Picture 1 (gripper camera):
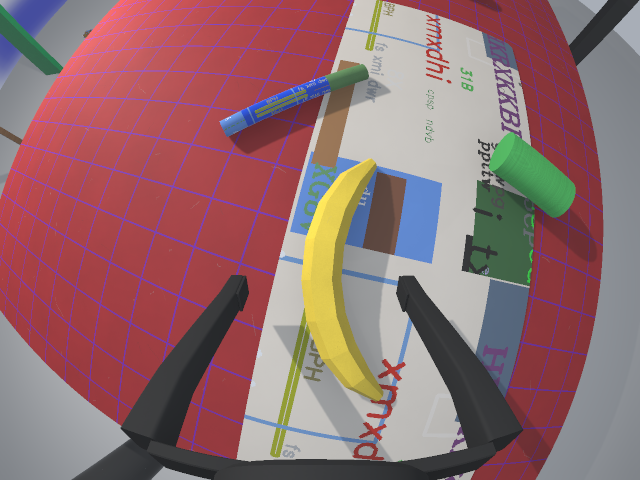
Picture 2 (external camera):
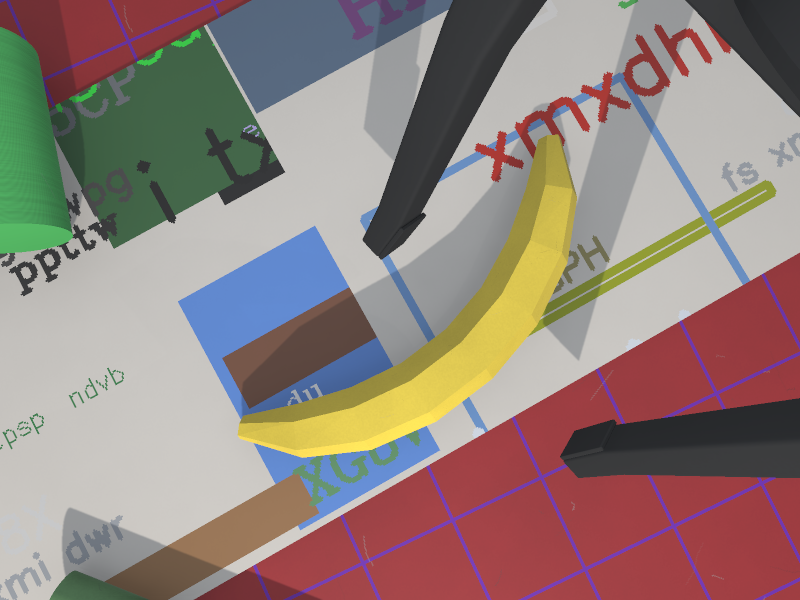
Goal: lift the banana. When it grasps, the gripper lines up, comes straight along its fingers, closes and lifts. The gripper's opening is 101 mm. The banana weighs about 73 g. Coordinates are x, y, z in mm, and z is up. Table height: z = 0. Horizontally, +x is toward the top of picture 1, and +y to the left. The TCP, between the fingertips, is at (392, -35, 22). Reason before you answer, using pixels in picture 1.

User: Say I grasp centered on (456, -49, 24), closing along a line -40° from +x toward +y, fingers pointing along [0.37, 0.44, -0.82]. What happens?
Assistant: Open fingertips: (295, 247) and (384, 144)
Their height above the table: 24 mm
Way in: clear.
The fingers overlap it by 5 mm from their tips.
They meet a corner or a slope.
That's too steep for friction to hold.
Answer: It slips out as the fingers close.
